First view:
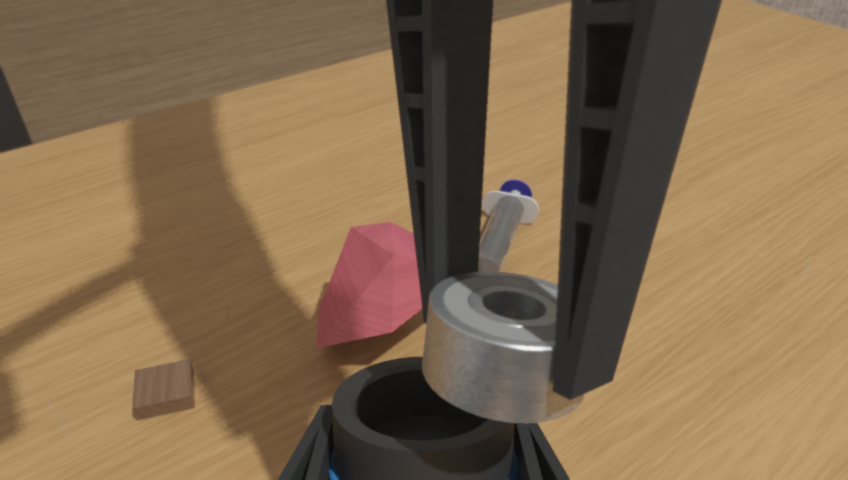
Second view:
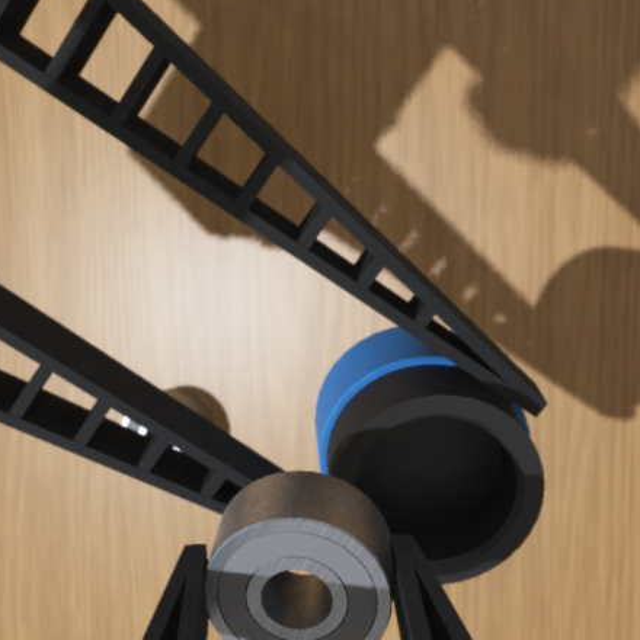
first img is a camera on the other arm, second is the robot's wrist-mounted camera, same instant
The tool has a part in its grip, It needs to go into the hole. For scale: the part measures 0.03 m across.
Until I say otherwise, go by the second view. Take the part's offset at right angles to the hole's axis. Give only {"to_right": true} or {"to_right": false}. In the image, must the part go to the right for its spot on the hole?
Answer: {"to_right": true}

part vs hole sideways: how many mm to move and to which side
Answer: 25.3 mm, right

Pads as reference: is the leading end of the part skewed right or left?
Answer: Right

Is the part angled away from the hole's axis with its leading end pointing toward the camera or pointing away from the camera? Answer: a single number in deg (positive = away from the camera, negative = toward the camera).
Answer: -1

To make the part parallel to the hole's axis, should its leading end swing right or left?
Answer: Left

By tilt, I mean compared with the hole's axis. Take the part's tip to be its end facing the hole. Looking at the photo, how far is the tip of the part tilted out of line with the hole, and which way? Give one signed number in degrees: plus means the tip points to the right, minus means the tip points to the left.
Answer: 7°
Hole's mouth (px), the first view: [423, 397]
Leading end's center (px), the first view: [503, 372]
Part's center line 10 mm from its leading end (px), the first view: [510, 324]
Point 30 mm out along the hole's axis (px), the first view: [422, 270]
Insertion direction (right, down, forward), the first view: [0.01, 0.96, 0.28]
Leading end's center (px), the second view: [303, 547]
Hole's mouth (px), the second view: [437, 493]
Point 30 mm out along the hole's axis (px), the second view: [469, 589]
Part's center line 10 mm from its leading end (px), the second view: [298, 584]
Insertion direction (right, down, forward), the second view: [-0.01, -0.30, 0.95]
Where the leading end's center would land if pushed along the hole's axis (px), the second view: [300, 495]
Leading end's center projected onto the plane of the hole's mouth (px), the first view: [500, 454]
